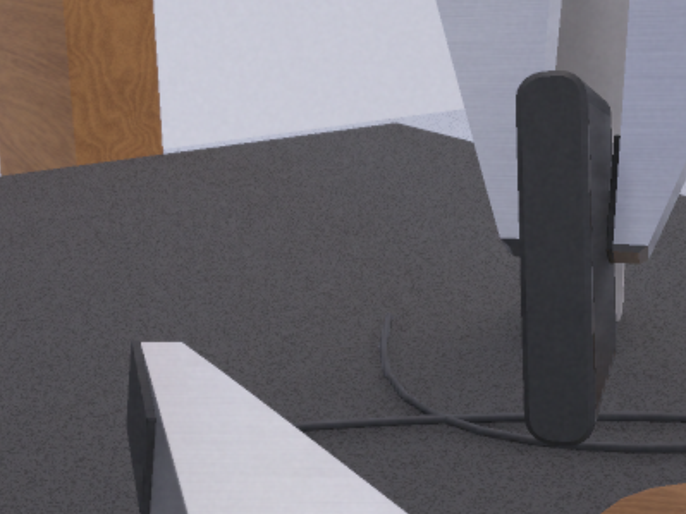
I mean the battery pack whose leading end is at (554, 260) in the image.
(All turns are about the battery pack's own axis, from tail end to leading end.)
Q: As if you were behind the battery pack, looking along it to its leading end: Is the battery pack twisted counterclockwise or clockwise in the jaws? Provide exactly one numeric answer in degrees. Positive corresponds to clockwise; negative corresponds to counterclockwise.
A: 4.2

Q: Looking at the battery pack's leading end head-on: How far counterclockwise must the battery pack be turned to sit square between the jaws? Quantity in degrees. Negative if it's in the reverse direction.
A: -4.2

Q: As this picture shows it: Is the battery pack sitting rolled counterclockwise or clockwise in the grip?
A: Counterclockwise

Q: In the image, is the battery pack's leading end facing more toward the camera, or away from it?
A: Toward
